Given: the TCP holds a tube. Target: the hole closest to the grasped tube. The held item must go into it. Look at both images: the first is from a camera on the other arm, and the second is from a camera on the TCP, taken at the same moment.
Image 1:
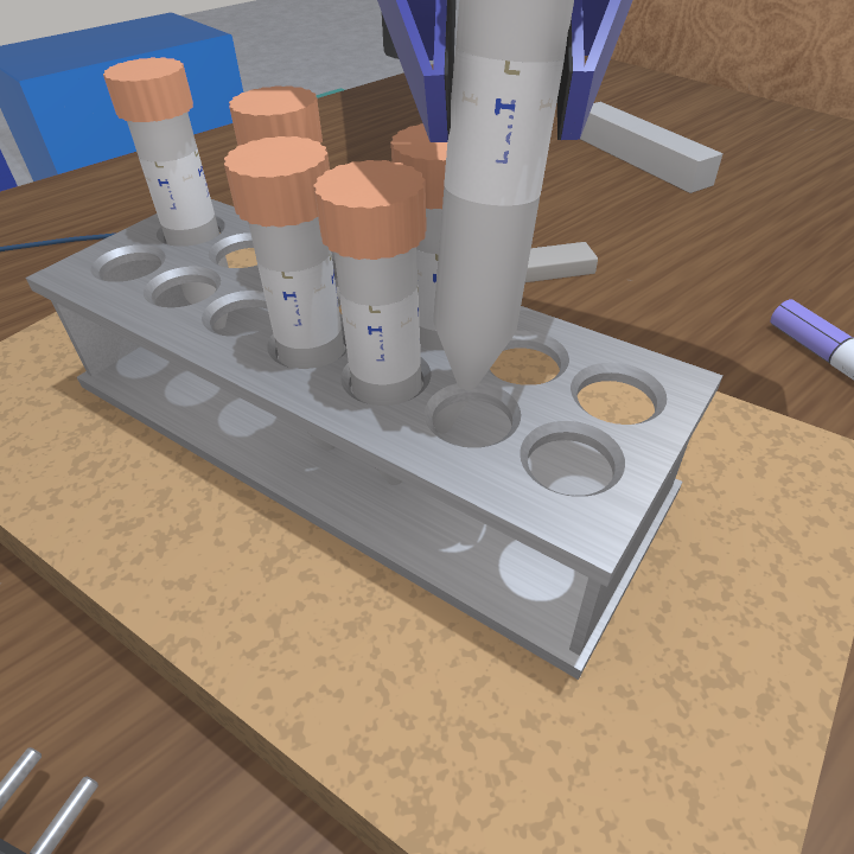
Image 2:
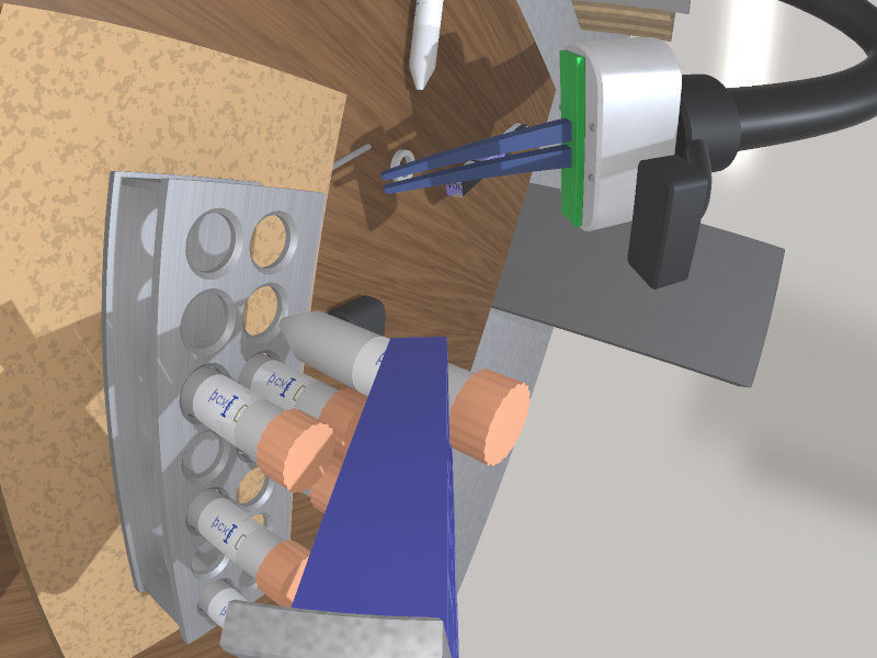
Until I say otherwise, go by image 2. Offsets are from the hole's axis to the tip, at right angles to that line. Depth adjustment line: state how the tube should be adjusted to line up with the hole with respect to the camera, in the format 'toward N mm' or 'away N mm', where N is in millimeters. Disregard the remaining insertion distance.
toward 1.3 mm

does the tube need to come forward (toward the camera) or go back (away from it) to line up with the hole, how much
forward, 1.3 mm

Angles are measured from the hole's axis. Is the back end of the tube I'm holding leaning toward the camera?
Yes.

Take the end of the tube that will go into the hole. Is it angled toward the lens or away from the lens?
Away from the lens

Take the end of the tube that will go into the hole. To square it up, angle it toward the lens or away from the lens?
Toward the lens

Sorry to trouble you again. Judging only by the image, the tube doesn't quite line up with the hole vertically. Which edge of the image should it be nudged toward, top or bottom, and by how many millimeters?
Top, 0.9 mm
